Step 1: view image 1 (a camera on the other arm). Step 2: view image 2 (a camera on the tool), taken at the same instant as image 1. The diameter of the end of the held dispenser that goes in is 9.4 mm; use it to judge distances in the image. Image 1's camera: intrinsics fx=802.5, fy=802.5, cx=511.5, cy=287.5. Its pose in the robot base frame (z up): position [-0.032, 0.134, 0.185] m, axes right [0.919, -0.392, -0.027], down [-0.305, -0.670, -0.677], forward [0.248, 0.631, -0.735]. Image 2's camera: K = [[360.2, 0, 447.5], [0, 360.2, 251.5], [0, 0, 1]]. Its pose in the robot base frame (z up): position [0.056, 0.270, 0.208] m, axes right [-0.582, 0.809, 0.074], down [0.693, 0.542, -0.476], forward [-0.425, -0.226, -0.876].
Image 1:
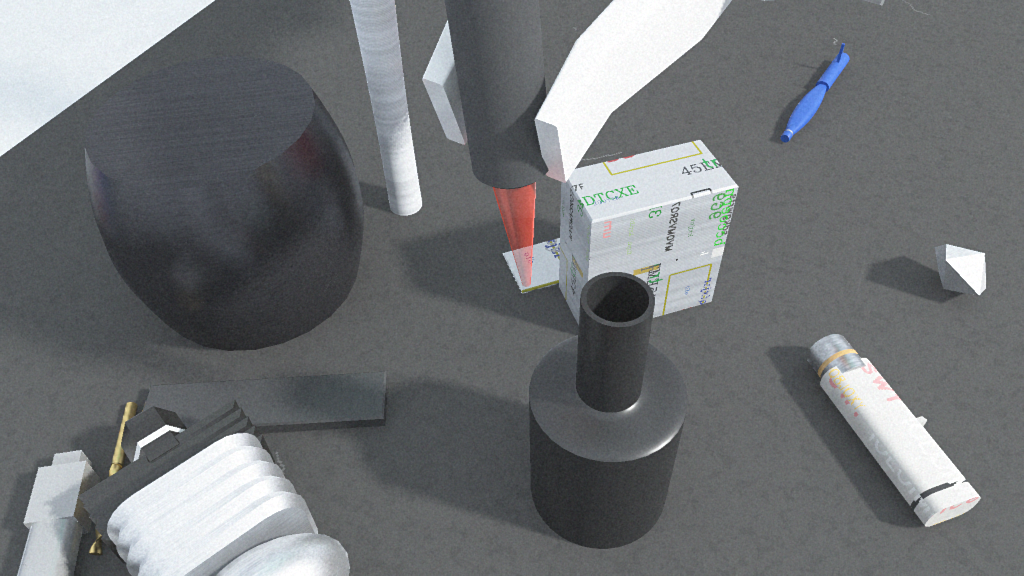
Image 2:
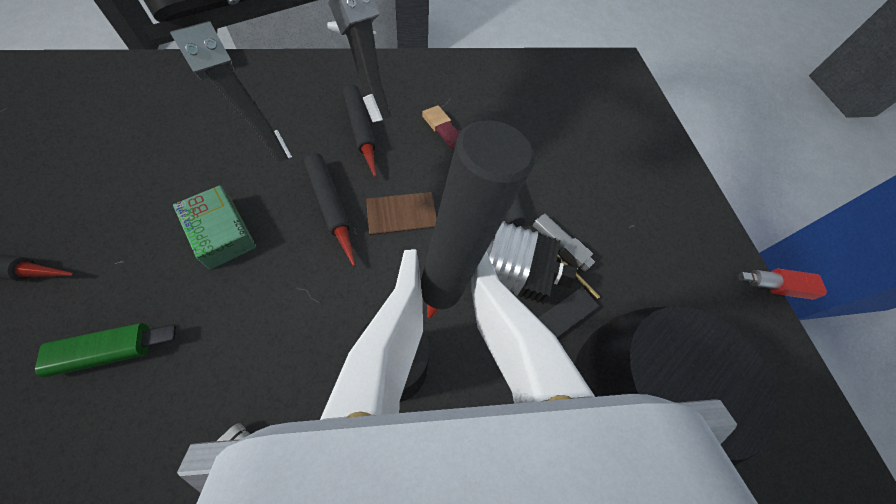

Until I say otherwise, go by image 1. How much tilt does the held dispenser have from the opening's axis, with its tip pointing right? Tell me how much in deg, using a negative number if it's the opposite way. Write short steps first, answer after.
Tip at (526, 283)
50 mm back along its center line: (501, 76)
If it were straight, that would be at (522, 84)
The difference has a component of 22.8 px left
At about 5.79 px/mm, that's 22.8 / 5.79 = 3.9 mm
Its upper end leans asin(3.9 / 50) = 4° that way, so its tip points right
So: 4
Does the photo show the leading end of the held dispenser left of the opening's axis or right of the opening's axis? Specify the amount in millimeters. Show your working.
Tip at (526, 283), opening at (617, 298)
Gap along the axis ≈ 1.4 mm
Pushed straight in, it lands at (526, 288)
Its miss has a component of 91.3 px left
Scale that way ≈ 4.64 px/mm
Offset = 91.3 / 4.64 = 19.7 mm
So: Left, 19.7 mm
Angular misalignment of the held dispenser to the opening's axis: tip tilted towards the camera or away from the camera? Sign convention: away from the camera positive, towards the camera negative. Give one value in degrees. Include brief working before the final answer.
If it were straight, the held dispenser would be seen about 43° from end-on
It's seen about 46° from end-on
Its upper end leans 46 - 43 = 3° away from the camera, so its tip points towards the camera
So: -3
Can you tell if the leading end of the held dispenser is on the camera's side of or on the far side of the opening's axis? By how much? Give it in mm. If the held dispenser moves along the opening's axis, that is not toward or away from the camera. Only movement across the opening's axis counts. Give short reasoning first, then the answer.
Image 1: tip at (526, 283), opening at (617, 298)
Image 2: tip at (429, 316), opening at (385, 332)
Let g be the gap along the axis, d the offset away from image 1's camera, and s the offset to the right in image 1
s ≈ -19.7 mm
In image 1 it looks 1.1 mm out along the axis: 0.67 g + 0.74 d + 0.06 s = 1.1
In image 2 it looks 0.8 mm out along the axis: 0.29 g - 0.95 d - 0.11 s = 0.8
Solving: g = 1.4 mm, d = 1.9 mm
So: Far side, 1.9 mm
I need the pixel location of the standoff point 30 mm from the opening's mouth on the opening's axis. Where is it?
(628, 191)
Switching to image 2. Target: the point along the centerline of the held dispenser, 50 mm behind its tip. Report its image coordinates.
(449, 267)
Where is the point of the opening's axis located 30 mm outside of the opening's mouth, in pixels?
(378, 308)
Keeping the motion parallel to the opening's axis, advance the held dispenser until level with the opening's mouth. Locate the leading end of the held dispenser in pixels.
(429, 317)
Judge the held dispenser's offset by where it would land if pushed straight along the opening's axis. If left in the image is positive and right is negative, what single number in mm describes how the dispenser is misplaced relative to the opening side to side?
-19.2 mm
